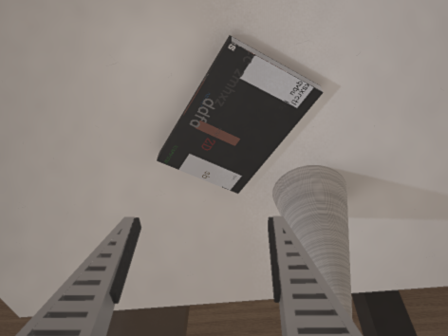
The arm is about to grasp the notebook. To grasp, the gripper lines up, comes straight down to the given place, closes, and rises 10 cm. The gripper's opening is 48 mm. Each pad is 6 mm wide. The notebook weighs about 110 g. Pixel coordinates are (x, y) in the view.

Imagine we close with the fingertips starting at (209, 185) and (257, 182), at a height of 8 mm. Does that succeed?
No.
